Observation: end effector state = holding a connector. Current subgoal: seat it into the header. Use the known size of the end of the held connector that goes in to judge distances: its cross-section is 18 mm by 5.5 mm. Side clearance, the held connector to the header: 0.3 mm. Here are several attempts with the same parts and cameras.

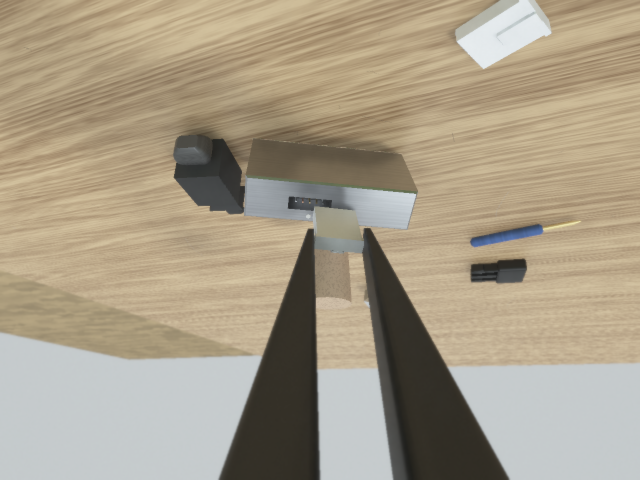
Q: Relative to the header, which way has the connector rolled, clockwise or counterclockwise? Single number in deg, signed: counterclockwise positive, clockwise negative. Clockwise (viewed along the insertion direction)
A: -2
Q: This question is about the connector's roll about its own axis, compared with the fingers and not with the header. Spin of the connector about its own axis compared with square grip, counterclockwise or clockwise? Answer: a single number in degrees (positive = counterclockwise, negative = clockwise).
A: -9
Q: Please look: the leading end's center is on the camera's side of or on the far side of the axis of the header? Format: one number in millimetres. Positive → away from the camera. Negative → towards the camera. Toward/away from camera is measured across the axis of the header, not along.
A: 5.1
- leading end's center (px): (333, 213)
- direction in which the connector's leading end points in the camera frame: [-0.07, -0.56, 0.83]
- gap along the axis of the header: 0.8 mm

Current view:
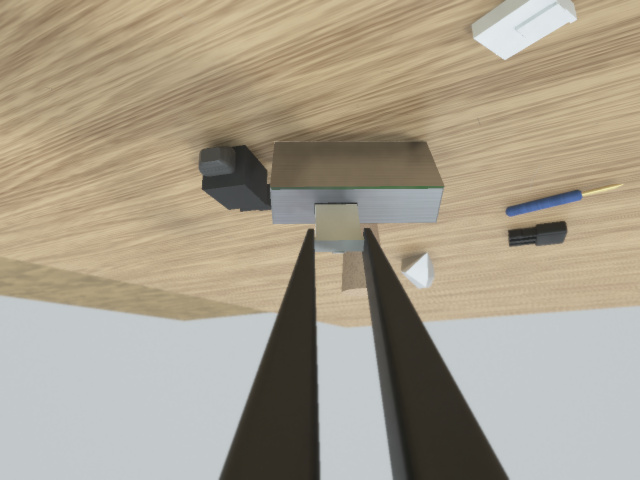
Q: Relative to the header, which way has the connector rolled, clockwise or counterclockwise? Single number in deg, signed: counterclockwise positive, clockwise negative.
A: 0
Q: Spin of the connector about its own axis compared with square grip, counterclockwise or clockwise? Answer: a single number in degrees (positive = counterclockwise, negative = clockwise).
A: 0
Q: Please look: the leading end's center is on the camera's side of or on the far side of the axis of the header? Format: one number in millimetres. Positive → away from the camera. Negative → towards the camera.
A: 0.0
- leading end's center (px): (335, 209)
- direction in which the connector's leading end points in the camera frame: [-0.03, -0.65, 0.76]
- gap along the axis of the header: 0.4 mm

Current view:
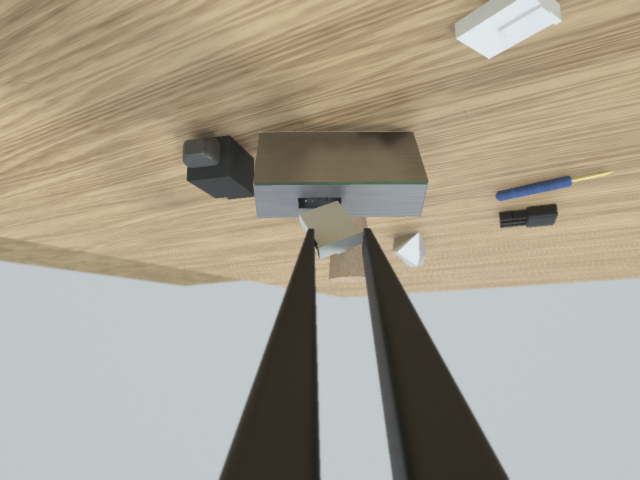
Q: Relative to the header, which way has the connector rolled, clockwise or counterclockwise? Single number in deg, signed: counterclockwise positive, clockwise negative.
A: 6
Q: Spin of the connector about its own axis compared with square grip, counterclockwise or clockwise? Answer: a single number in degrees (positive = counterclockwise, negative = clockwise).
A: 7
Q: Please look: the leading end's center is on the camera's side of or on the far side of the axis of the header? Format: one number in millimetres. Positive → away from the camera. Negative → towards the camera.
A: 2.0
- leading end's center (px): (318, 211)
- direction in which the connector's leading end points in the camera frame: [-0.38, -0.59, 0.71]
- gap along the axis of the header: 3.4 mm

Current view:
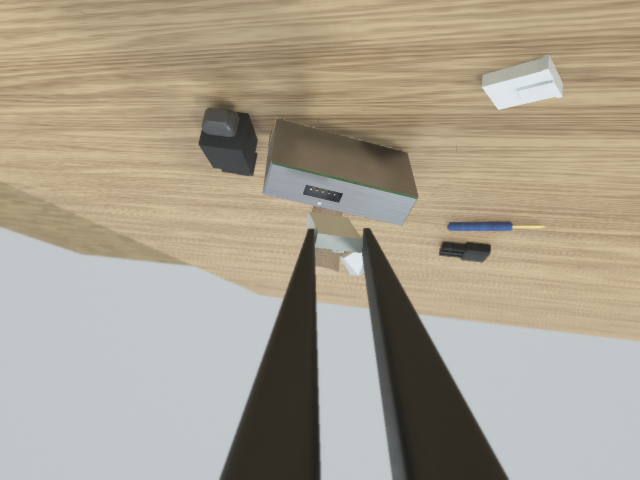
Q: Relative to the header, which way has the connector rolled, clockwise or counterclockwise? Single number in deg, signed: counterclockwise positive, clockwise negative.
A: 2
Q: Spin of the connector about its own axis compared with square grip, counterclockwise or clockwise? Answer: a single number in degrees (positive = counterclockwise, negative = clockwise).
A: -13
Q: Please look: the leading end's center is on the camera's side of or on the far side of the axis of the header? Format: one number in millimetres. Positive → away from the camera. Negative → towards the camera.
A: -4.6
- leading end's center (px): (326, 219)
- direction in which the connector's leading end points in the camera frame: [-0.20, -0.42, 0.88]
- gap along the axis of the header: 24.0 mm

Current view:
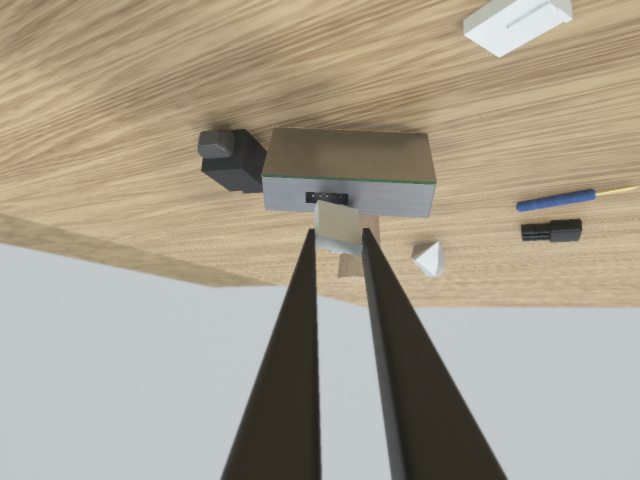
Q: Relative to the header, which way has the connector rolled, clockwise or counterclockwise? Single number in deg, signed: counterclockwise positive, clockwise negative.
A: -17
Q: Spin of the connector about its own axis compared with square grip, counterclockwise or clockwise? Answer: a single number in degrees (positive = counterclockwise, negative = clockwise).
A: -17
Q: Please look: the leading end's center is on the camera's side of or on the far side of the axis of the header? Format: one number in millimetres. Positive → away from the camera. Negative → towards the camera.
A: 2.5
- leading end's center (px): (335, 209)
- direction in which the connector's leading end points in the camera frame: [-0.03, -0.65, 0.76]
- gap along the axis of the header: 3.7 mm

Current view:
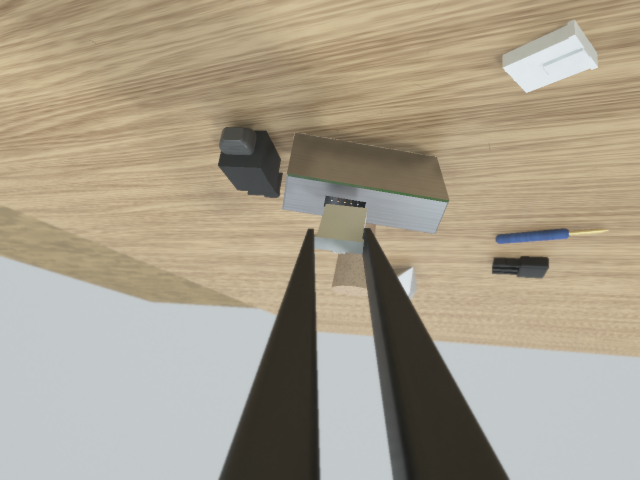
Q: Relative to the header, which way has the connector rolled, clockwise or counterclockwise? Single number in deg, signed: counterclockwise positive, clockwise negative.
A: 9
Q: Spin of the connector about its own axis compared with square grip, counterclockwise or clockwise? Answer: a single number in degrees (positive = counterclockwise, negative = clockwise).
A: 0
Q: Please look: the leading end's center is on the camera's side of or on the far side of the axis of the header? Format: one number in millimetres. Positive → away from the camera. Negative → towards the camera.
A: -3.6
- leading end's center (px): (346, 210)
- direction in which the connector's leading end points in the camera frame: [0.17, -0.61, 0.77]
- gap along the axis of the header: 9.9 mm

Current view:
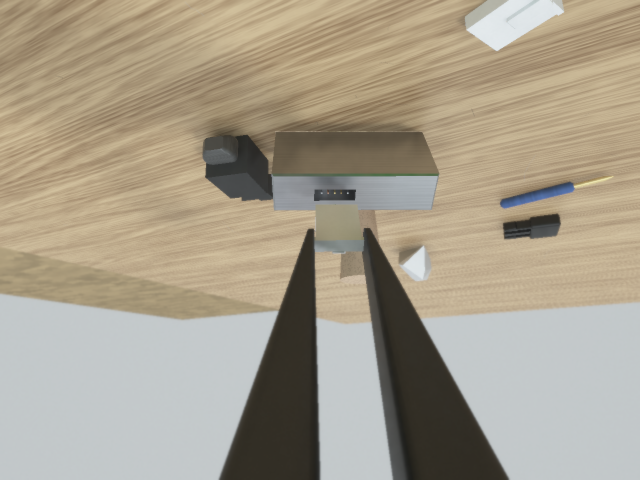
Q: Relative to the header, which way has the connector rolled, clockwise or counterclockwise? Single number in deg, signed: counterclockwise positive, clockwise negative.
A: 0
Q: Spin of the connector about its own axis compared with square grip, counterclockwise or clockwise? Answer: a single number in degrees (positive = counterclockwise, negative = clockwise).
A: 0
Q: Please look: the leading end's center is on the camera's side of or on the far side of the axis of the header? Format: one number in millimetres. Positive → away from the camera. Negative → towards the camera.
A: 0.0
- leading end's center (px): (336, 209)
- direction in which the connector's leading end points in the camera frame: [-0.02, -0.65, 0.76]
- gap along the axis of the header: 10.6 mm

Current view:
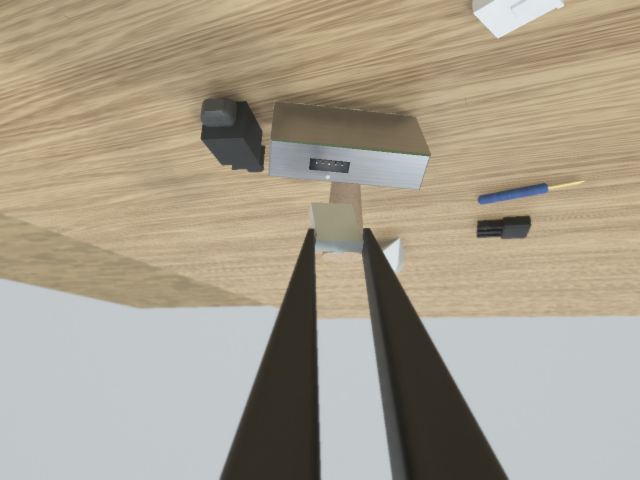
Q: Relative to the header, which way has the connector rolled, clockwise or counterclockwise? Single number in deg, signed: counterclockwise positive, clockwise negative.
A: -2
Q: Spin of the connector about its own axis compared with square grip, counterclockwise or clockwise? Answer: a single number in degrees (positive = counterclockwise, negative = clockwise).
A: -8
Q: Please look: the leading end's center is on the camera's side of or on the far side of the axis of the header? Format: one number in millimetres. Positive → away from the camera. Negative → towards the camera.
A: 6.1
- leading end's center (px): (330, 207)
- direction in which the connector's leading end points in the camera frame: [-0.13, -0.68, 0.72]
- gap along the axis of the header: 24.3 mm
